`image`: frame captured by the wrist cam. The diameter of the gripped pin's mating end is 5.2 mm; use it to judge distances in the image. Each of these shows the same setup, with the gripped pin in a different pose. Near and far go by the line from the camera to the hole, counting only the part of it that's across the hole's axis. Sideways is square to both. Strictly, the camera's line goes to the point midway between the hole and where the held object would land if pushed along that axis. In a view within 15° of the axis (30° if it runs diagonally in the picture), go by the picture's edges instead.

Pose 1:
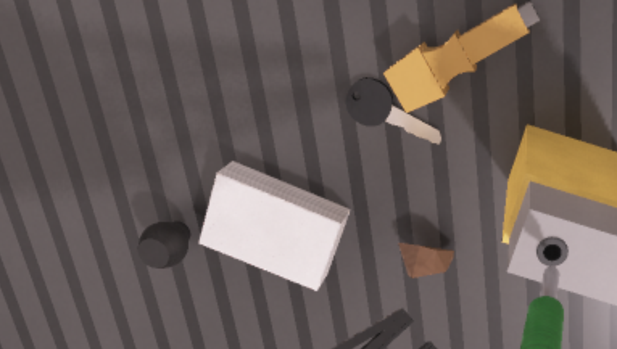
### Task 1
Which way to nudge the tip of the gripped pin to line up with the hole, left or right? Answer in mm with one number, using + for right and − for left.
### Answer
0.2
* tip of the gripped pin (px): (552, 265)
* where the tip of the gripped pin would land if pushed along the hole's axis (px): (552, 257)
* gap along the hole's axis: 7.2 mm

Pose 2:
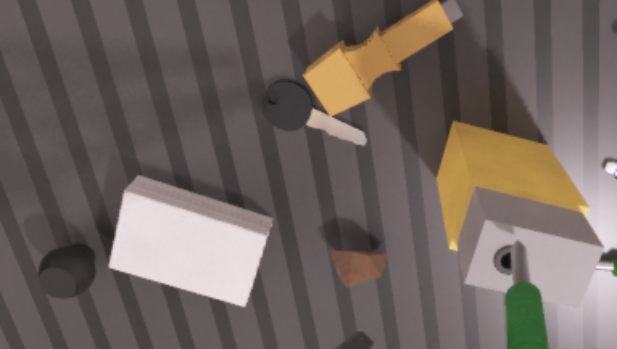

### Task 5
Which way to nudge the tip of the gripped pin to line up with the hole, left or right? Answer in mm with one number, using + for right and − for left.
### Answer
-4.7
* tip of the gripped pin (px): (517, 240)
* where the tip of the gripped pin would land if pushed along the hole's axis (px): (517, 238)
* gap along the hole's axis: 1.4 mm

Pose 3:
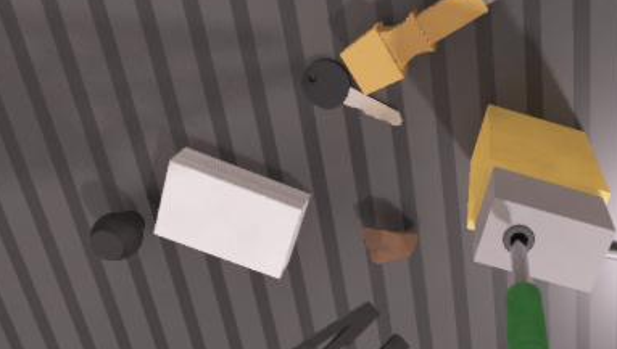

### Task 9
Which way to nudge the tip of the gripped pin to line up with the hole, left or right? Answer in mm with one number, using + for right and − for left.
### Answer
0.4
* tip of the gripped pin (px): (517, 240)
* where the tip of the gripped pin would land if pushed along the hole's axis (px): (517, 234)
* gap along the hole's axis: 4.6 mm

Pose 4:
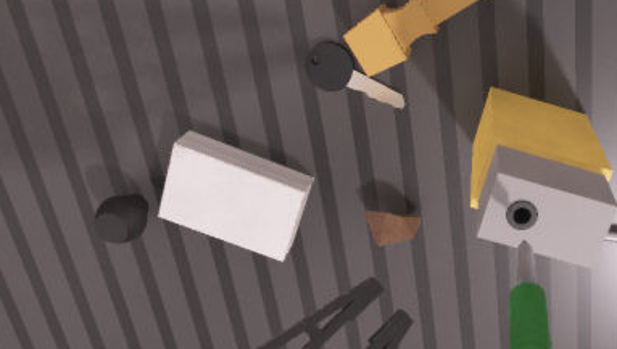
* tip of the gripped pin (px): (524, 240)
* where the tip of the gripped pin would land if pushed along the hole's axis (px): (522, 227)
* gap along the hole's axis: 10.6 mm

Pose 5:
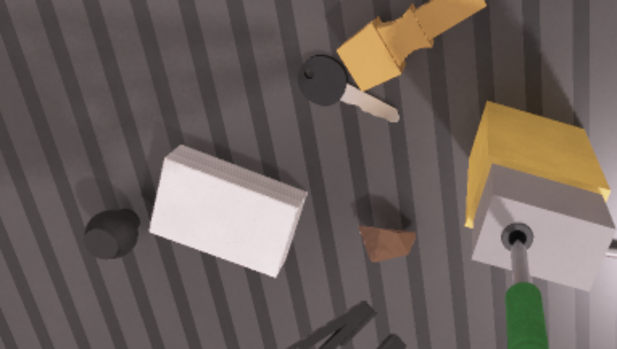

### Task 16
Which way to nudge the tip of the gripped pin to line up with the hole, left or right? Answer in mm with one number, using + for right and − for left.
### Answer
0.0
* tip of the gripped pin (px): (517, 240)
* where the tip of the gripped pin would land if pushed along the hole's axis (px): (517, 238)
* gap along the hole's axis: 1.6 mm

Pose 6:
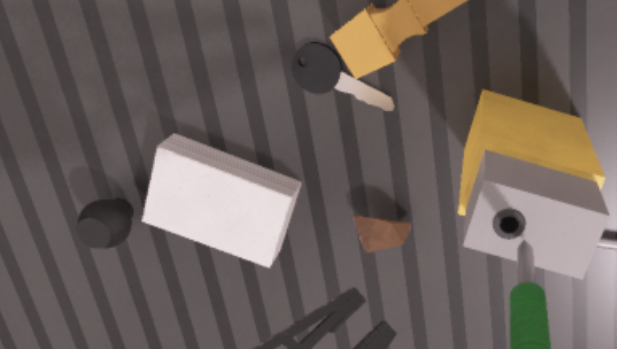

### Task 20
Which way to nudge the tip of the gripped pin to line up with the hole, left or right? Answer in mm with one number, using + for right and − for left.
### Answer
-4.5
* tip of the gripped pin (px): (524, 240)
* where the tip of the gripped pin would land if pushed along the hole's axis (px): (524, 240)
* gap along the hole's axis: 0.2 mm

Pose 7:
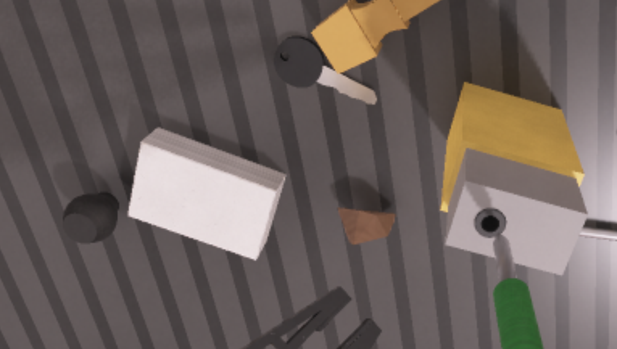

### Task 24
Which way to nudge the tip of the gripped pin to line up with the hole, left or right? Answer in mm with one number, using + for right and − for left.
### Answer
-2.7
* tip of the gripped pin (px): (499, 233)
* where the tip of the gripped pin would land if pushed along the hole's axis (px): (498, 225)
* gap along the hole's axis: 5.6 mm

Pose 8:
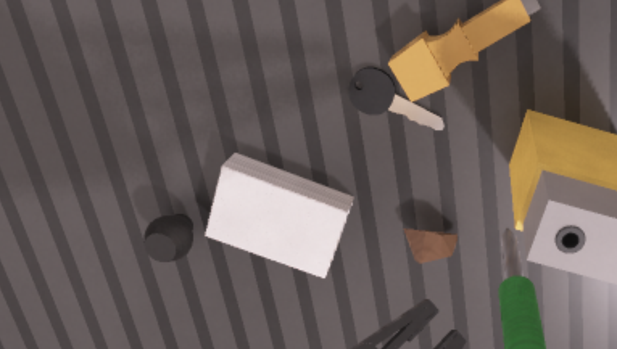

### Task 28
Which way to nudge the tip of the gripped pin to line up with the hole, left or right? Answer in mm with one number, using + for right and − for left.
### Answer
20.2
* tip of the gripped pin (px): (507, 228)
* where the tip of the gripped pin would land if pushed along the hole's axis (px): (505, 207)
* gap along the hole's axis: 18.5 mm
